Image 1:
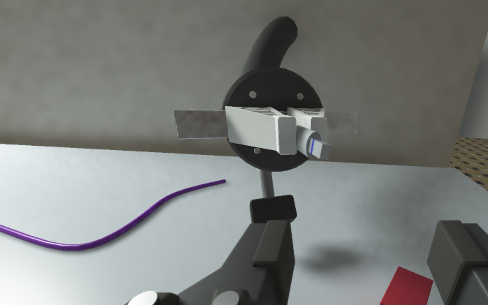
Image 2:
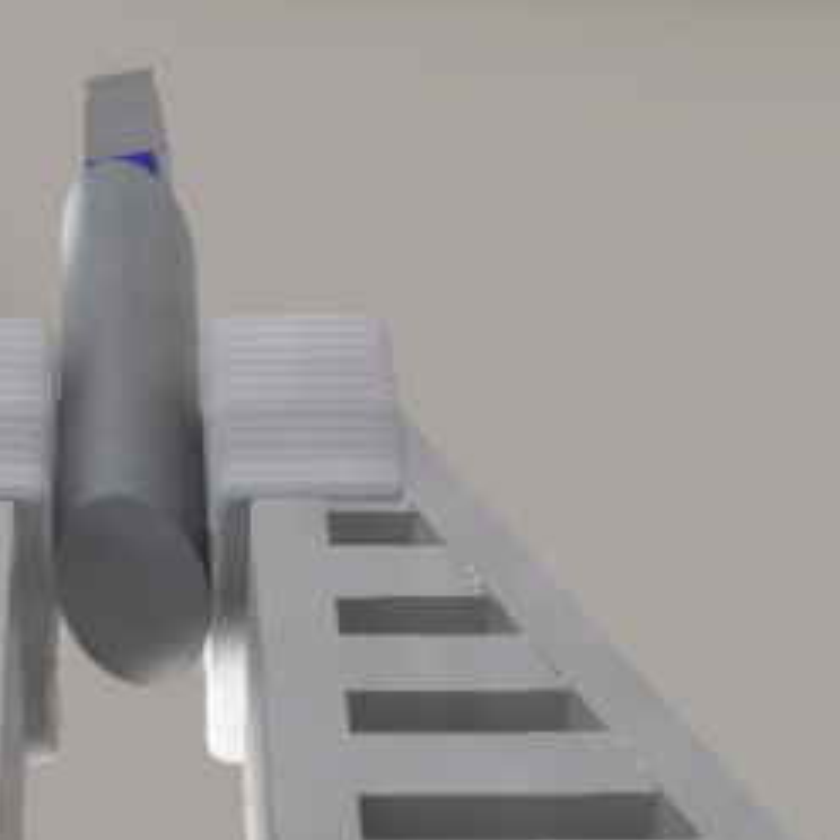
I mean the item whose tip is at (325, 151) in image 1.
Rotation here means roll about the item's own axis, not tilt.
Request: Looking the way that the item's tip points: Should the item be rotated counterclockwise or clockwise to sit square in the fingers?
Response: Clockwise
